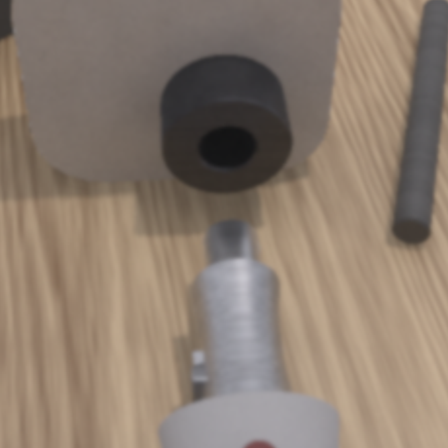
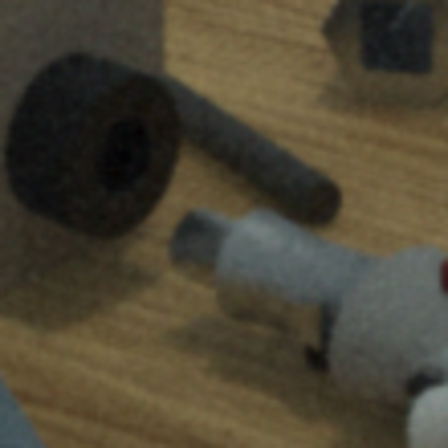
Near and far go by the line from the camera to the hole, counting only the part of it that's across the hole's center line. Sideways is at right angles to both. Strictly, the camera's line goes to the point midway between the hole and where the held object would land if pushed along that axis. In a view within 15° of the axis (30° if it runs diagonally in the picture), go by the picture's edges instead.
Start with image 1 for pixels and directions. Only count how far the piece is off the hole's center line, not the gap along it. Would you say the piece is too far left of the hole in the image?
Yes
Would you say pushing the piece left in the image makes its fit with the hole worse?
Yes
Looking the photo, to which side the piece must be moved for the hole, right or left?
Right
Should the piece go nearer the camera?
Yes
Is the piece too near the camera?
No
